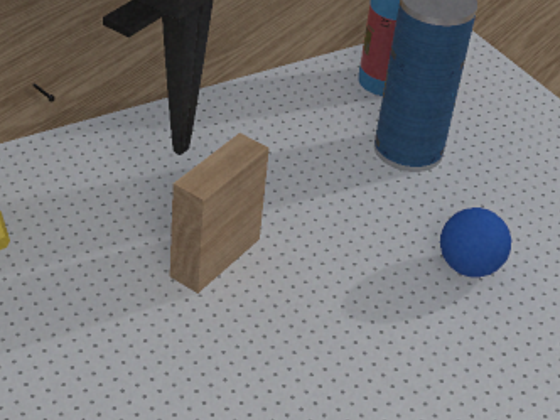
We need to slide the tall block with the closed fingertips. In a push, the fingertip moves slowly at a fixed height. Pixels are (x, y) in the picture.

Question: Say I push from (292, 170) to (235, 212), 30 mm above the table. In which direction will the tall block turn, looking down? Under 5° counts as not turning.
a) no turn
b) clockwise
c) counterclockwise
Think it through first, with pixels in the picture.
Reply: In the picture, it goes mostly left.
The center of mass is at (218, 213). Projected to the push's height, it's at (217, 225).
The push's line passes through the center of mass.
Pushing left, through the center of mass, slides it with almost no turn.
Answer: a
